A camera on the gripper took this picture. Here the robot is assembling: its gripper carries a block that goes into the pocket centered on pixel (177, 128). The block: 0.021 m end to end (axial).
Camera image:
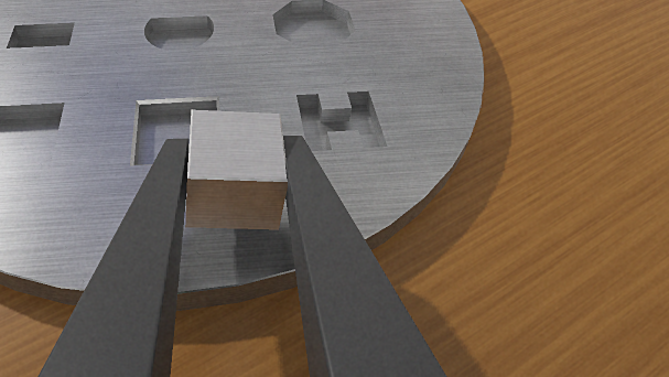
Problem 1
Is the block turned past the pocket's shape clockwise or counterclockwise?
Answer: clockwise

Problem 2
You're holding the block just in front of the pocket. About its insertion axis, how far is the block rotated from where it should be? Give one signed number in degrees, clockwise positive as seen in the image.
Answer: +2°

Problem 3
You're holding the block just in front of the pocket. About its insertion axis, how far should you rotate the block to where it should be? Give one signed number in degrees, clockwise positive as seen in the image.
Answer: -2°

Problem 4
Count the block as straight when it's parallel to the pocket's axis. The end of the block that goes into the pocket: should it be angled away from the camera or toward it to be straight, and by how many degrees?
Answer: Away from the camera, 3°

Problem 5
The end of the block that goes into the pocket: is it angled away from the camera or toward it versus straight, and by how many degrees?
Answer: Toward the camera, 3°

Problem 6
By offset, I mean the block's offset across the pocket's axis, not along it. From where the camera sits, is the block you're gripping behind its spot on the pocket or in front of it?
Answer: In front

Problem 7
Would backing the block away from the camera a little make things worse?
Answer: No

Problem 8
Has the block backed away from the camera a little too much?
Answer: No

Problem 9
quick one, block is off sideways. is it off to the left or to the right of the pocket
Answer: to the right

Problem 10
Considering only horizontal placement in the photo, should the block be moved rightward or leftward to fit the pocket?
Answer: It should be moved leftward.

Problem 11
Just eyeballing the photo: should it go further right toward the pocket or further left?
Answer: It should go further left.

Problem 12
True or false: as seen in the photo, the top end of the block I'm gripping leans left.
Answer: False
